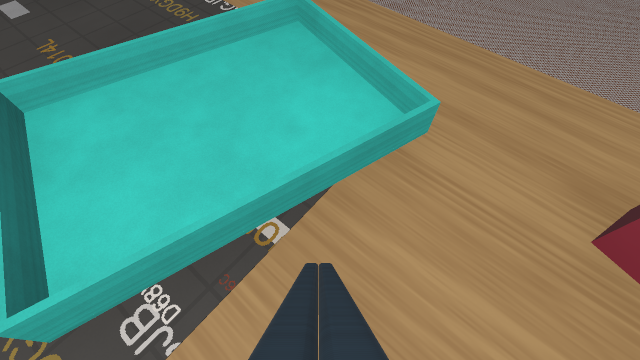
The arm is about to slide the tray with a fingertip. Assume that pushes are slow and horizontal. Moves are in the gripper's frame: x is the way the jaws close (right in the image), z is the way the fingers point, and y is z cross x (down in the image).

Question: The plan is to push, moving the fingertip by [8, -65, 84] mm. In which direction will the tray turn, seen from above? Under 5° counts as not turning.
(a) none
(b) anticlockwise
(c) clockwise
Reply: b
